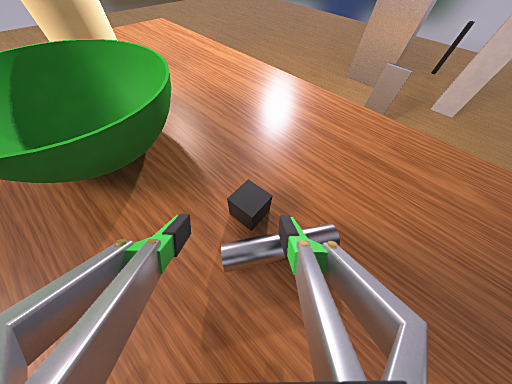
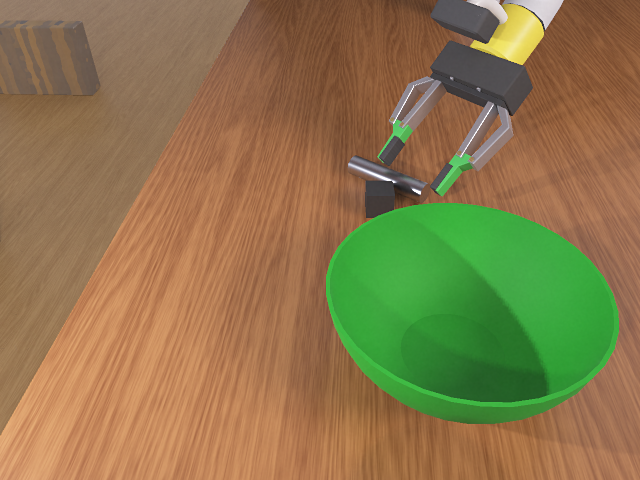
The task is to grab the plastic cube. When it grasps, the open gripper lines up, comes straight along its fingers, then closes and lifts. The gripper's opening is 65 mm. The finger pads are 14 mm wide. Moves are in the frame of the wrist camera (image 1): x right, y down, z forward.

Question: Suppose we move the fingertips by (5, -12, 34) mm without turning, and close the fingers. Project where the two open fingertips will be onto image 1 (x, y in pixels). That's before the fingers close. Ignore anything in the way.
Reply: (208, 205) and (279, 206)

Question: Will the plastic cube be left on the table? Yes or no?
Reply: No

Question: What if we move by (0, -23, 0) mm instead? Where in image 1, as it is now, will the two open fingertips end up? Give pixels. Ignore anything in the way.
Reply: (190, 192) and (278, 194)

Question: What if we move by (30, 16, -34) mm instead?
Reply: (223, 264) and (339, 264)

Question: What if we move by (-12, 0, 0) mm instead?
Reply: (174, 224) and (263, 225)

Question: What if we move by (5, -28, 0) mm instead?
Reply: (197, 185) and (285, 187)

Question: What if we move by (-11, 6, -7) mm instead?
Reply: (171, 234) and (264, 235)

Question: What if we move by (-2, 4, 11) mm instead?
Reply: (192, 227) and (274, 228)

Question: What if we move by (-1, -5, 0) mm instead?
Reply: (190, 217) and (278, 218)

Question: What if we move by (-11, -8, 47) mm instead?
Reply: (196, 208) and (261, 209)
